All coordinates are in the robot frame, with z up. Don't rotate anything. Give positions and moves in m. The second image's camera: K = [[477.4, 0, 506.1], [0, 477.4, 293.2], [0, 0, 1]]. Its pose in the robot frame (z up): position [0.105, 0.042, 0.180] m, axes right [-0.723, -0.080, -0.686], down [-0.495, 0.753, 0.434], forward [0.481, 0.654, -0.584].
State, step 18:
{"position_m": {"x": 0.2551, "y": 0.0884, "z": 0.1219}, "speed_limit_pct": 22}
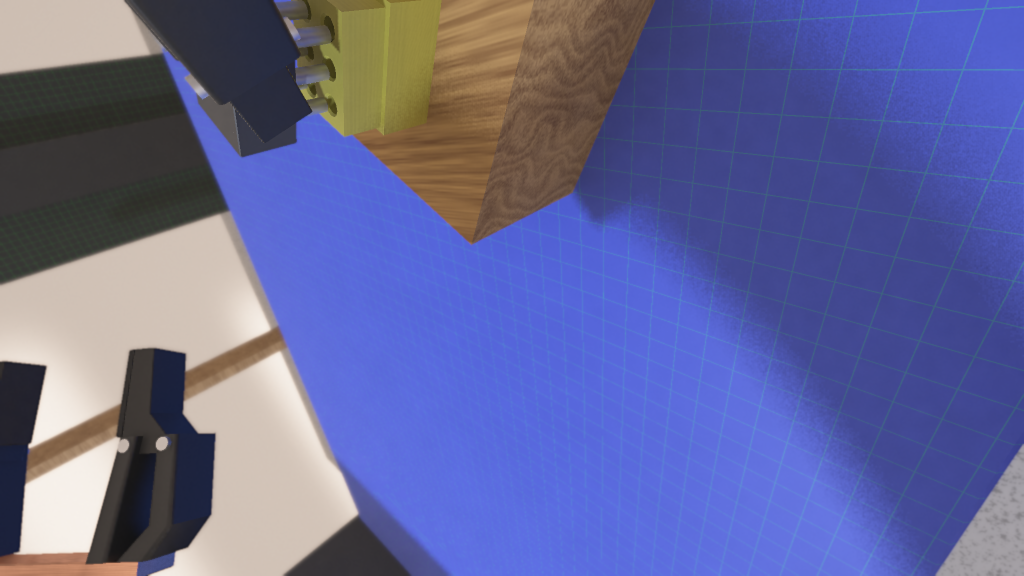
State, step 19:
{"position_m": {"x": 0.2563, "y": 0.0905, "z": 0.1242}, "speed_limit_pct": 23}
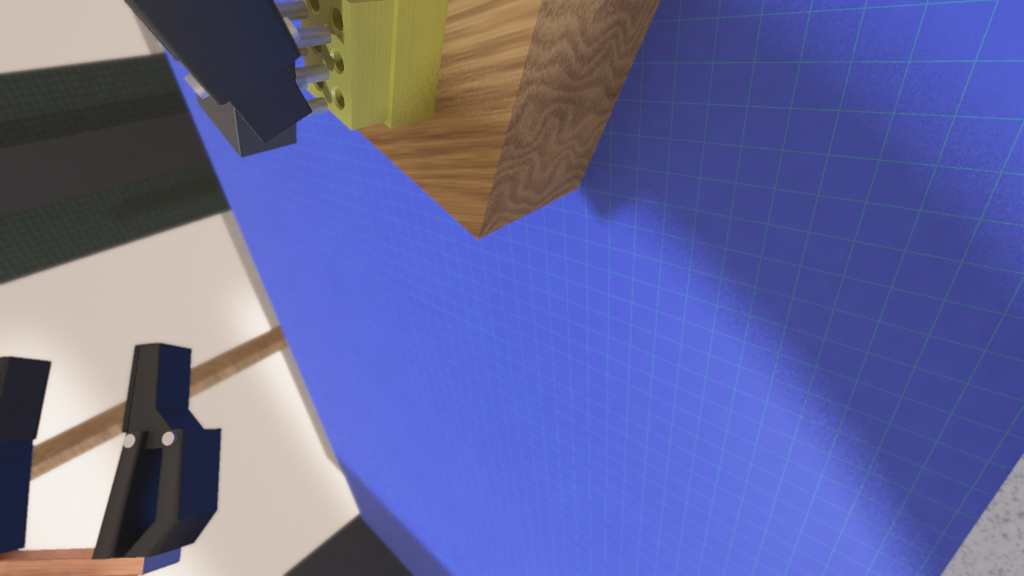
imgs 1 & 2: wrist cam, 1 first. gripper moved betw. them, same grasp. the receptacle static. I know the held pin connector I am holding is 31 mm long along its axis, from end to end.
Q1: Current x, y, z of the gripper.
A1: {"x": 0.2563, "y": 0.0905, "z": 0.1242}
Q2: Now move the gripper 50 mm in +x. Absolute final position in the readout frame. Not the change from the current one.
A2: {"x": 0.3063, "y": 0.0905, "z": 0.1242}
